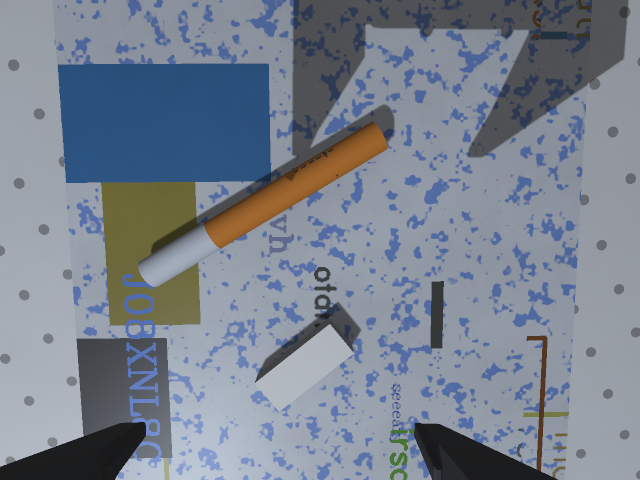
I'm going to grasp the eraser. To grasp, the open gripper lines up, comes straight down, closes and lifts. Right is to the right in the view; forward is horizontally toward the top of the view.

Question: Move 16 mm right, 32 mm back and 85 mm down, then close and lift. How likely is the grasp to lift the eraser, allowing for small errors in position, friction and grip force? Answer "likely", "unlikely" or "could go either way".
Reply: unlikely

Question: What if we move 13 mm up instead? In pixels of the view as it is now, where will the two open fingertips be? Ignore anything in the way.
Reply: (123, 456) and (426, 457)

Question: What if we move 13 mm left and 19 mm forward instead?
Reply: (99, 365) and (371, 366)

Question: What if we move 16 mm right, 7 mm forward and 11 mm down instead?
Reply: (212, 385) and (456, 386)

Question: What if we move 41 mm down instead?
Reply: (193, 367) and (387, 367)
